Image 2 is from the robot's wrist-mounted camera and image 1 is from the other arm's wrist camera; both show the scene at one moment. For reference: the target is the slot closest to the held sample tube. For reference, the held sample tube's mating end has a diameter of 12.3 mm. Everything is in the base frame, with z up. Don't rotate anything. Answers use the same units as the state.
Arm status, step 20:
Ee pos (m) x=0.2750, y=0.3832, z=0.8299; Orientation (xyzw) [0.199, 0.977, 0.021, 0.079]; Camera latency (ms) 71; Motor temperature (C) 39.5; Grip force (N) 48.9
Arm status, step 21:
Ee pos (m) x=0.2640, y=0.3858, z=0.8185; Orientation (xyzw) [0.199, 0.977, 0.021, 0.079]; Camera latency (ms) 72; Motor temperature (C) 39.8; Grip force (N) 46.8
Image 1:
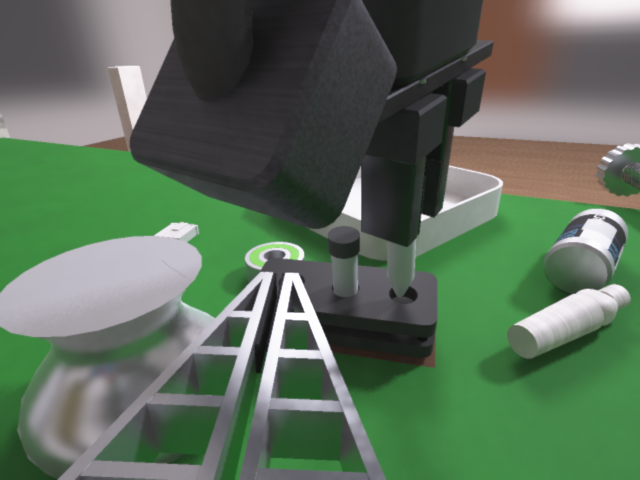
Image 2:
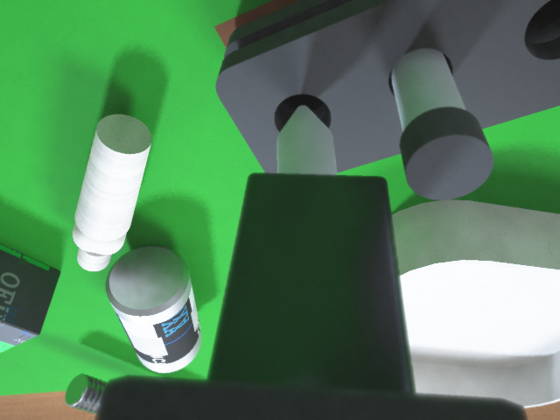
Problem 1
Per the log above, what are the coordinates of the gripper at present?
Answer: x=0.2640, y=0.3858, z=0.8185
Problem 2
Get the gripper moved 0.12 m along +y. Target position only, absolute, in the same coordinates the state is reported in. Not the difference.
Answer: x=0.2640, y=0.5058, z=0.8185
